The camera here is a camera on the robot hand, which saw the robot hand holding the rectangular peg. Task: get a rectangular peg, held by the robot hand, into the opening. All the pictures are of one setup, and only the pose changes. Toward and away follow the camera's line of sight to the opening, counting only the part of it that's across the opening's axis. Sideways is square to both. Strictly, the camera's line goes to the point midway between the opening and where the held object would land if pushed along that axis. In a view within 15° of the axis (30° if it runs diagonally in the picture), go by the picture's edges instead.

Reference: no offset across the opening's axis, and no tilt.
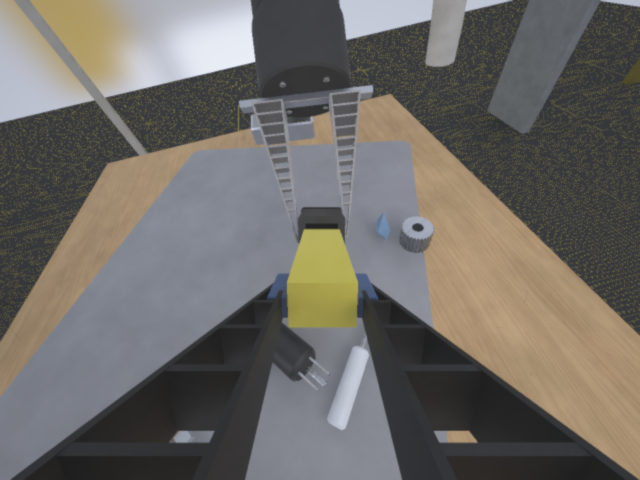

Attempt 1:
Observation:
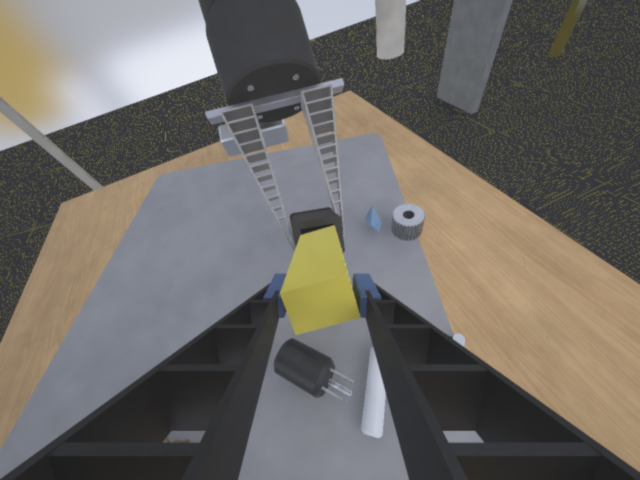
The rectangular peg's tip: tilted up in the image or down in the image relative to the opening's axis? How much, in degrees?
1° up
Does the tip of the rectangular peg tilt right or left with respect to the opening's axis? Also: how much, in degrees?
7° right
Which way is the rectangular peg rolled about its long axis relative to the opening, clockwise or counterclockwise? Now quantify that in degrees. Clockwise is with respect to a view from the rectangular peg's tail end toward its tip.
8° counterclockwise
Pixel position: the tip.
[321, 242]
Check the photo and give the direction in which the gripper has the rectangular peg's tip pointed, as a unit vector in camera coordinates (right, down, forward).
[0.00, -0.26, 0.97]

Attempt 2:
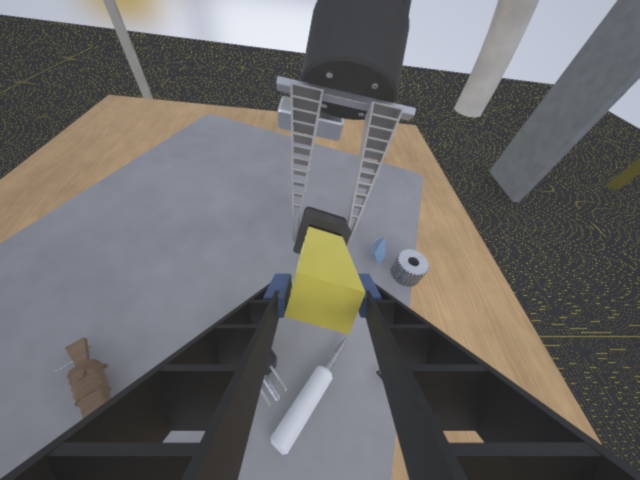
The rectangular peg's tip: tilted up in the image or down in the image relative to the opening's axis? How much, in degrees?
0°
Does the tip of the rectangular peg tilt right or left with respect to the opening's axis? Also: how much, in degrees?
0°
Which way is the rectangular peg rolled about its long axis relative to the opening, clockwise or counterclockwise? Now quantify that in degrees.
0°
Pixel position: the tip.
[321, 243]
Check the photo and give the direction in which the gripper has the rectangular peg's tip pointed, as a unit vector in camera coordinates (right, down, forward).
[-0.01, -0.24, 0.97]

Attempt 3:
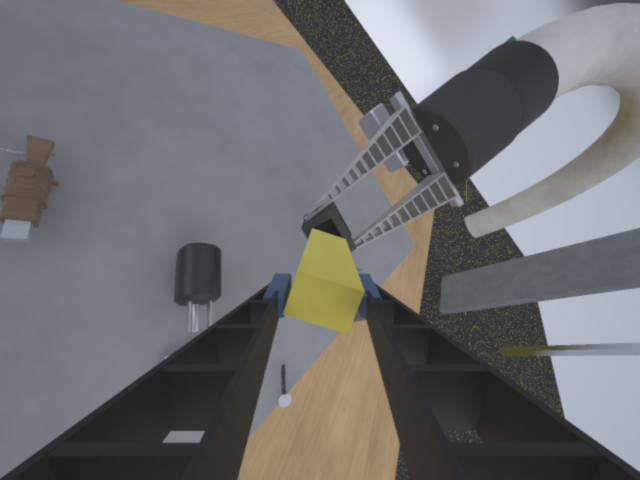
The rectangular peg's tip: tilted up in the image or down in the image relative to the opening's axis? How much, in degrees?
2° down
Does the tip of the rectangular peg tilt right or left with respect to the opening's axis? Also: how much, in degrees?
1° right
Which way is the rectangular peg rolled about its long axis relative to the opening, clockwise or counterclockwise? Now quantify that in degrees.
42° counterclockwise
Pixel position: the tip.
[325, 245]
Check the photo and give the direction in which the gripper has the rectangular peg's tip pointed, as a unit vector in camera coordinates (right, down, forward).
[0.02, -0.22, 0.98]

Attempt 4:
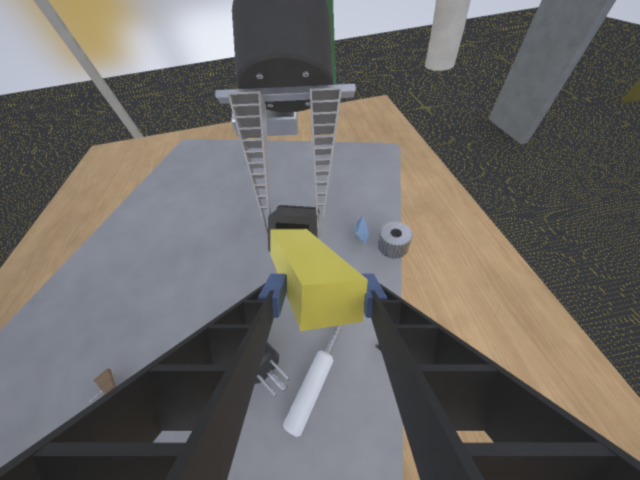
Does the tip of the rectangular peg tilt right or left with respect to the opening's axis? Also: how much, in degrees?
16° left
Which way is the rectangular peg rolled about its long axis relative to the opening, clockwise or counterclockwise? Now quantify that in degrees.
0°
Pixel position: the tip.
[288, 241]
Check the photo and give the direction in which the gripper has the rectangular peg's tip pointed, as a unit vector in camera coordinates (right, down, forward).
[-0.31, -0.26, 0.92]

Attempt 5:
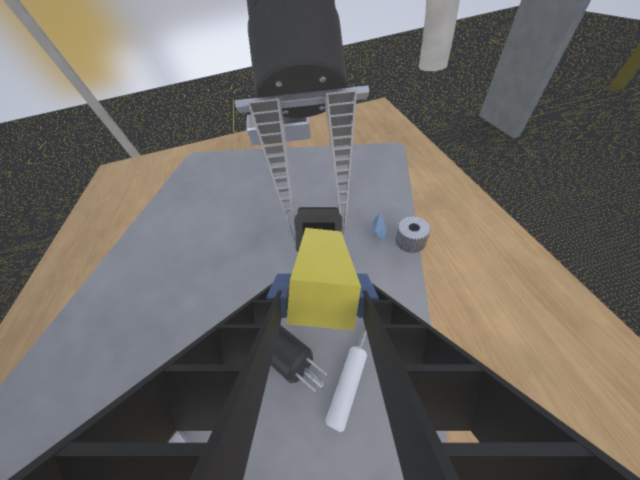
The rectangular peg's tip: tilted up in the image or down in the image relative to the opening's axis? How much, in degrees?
1° up
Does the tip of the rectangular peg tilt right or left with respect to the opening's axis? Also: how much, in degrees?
1° right
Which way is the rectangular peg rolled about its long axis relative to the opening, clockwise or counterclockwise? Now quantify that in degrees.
6° clockwise
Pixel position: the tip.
[322, 242]
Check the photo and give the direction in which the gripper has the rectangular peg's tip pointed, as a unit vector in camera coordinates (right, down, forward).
[0.00, -0.26, 0.97]

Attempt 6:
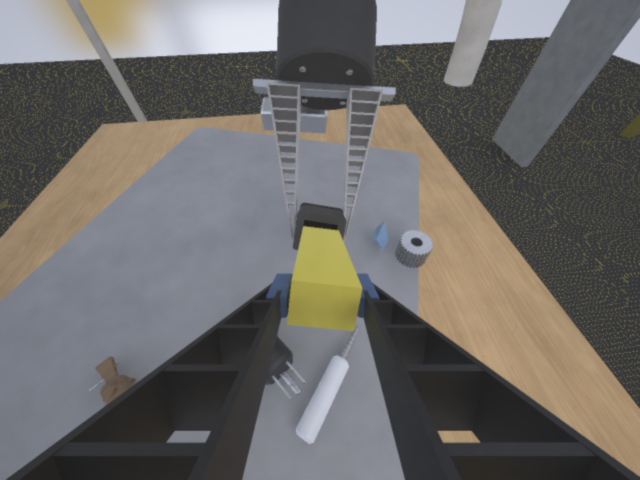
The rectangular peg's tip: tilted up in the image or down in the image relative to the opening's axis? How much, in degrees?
1° up
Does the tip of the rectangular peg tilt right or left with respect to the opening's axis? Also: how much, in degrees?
1° left
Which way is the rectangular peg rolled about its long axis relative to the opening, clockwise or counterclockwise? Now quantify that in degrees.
2° counterclockwise
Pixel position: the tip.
[319, 240]
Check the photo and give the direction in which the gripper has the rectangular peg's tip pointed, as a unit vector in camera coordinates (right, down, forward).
[-0.02, -0.27, 0.96]
